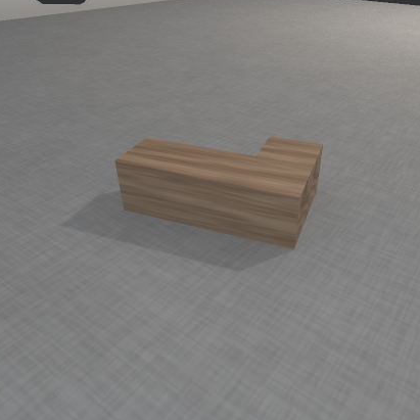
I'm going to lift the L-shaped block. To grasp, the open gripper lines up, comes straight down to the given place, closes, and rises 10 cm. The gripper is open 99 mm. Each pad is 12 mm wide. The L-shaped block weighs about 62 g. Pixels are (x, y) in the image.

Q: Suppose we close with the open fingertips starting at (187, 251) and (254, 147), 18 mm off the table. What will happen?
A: It's held firmly, and lifts cleanly.
